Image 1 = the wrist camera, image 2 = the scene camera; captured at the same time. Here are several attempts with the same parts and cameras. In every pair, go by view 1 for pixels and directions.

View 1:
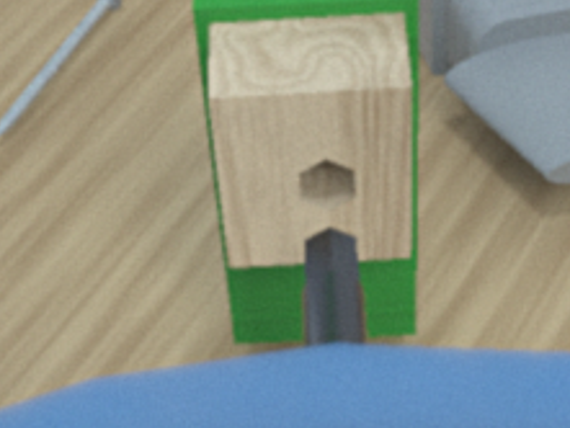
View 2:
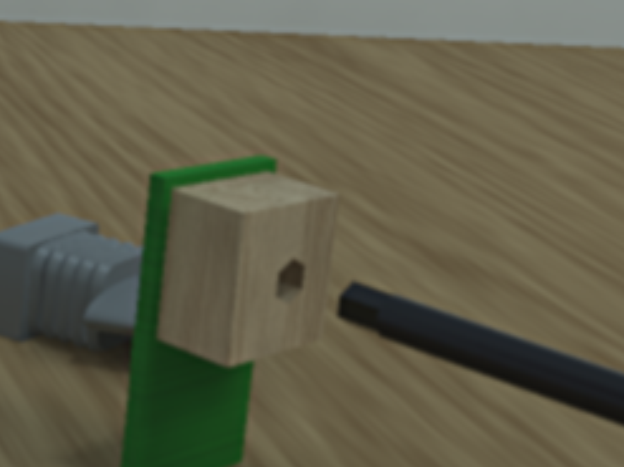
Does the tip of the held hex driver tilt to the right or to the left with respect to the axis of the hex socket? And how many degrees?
0°
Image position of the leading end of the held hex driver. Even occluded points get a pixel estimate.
(330, 248)

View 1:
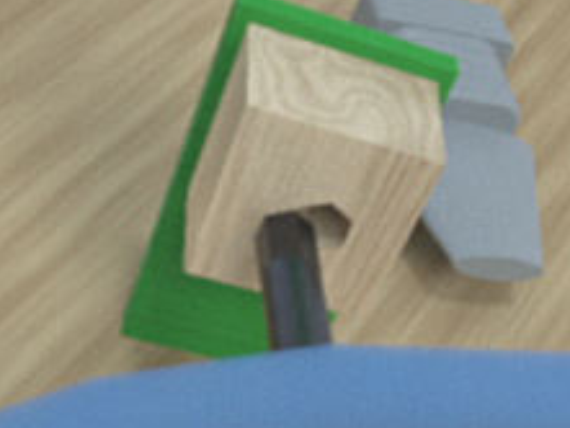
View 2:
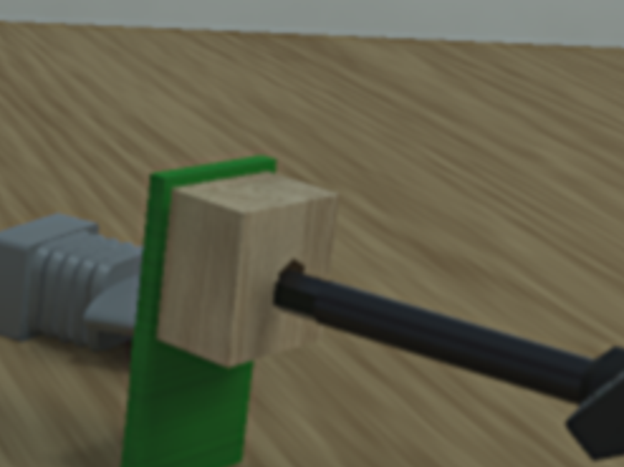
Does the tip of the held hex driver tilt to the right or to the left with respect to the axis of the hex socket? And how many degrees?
5° left
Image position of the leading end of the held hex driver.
(283, 229)
